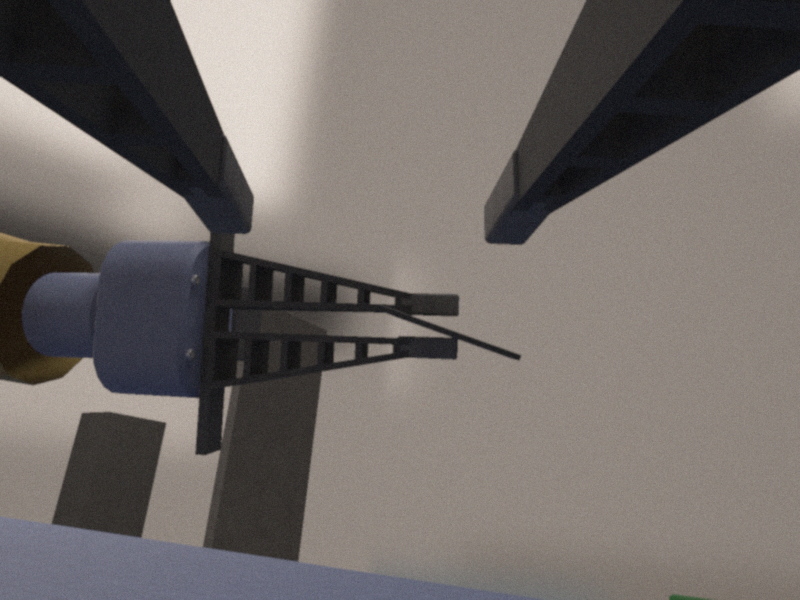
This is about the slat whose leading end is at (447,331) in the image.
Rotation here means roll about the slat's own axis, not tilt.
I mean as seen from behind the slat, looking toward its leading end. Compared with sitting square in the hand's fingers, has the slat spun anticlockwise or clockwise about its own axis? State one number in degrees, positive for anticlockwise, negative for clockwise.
18

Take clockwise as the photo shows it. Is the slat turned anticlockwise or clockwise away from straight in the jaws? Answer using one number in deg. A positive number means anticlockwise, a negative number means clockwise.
-18
